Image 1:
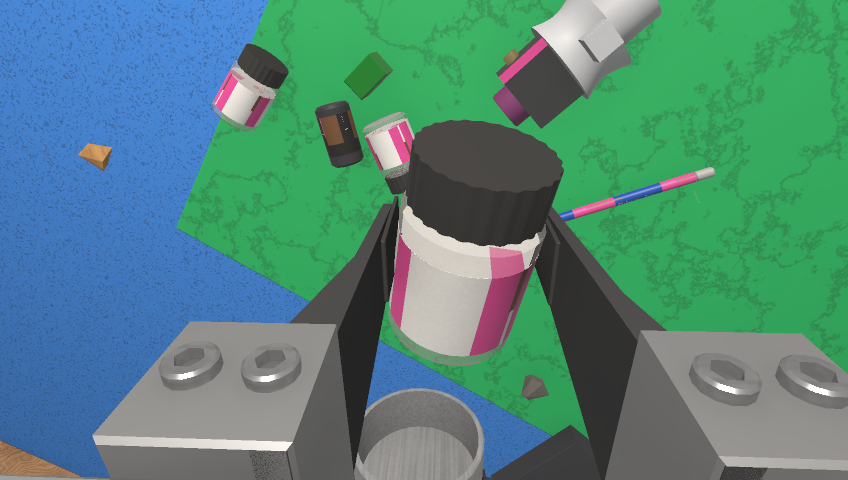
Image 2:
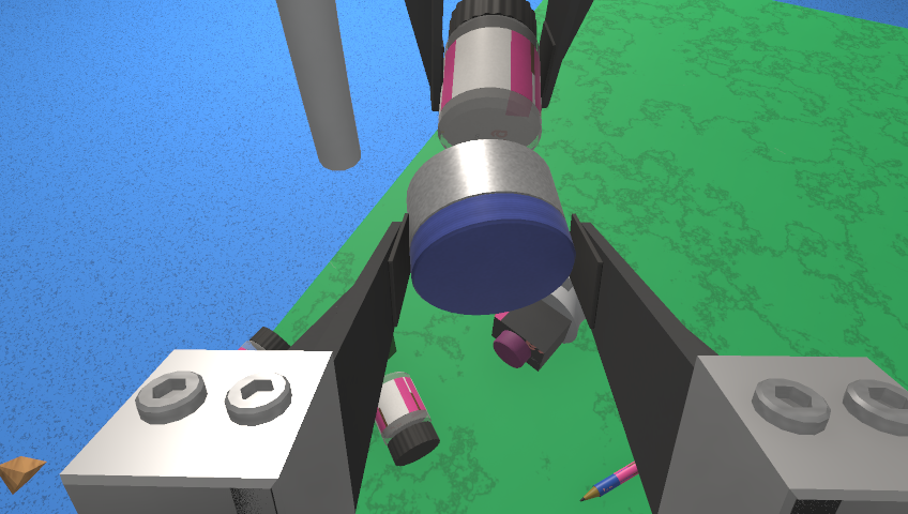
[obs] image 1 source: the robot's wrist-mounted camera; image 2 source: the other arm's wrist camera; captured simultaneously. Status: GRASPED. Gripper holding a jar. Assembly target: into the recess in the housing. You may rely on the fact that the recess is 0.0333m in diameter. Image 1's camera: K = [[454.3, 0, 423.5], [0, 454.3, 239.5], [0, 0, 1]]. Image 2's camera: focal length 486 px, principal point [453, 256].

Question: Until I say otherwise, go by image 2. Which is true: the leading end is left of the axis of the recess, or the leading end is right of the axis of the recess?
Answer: right
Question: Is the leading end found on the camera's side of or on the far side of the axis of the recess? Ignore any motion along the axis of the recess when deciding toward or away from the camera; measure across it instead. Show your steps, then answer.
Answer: Image 2: leading end at [489, 139], recess at [479, 195]
Image 1: leading end at [448, 320], recess at [417, 435]
Let g be the gap along the axis, d the offset away from image 2's camera, and s the offset to the right in image 2
s ≈ 5.5 mm
In image 2 it looks 16.0 mm out along the axis: 0.74 g - 0.68 d + 0.02 s = 16.0
In image 1 it looks 27.4 mm out along the axis: 0.66 g + 0.71 d - 0.24 s = 27.4
Solving: g = 31.6 mm, d = 11.1 mm
So: far side
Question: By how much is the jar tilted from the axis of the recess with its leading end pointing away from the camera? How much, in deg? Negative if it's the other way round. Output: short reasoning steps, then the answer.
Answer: Leading end at [489, 139]
30 mm back along its center line: [491, 66]
If it were straight, that would be at [476, 81]
The difference has a component of 12.2 px towards the camera
At about 2.61 px/mm, that's 12.2 / 2.61 = 4.7 mm
Its tail end leans asin(4.7 / 30) = 9° that way, so its leading end points away from the camera
So: 9
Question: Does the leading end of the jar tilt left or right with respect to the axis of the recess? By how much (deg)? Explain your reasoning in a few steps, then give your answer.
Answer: Leading end at [489, 139]
30 mm back along its center line: [491, 66]
If it were straight, that would be at [476, 81]
The difference has a component of 17.2 px right
At about 3.01 px/mm, that's 17.2 / 3.01 = 5.7 mm
Its tail end leans asin(5.7 / 30) = 11° that way, so its leading end points left
So: 11° left
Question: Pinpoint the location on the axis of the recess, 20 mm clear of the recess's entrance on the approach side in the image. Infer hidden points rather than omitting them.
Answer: [469, 142]
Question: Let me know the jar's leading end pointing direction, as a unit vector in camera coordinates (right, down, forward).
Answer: [-0.06, 0.90, -0.42]
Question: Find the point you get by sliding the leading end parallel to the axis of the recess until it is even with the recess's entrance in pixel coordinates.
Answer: [506, 218]
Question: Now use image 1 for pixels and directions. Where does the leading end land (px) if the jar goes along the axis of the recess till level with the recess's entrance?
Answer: [447, 409]
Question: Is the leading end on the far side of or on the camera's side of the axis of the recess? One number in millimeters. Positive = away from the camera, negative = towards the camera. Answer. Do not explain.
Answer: 9.1
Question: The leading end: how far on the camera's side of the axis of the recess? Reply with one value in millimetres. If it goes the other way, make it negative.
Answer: -9.1
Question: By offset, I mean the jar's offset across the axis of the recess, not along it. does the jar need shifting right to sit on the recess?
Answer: no
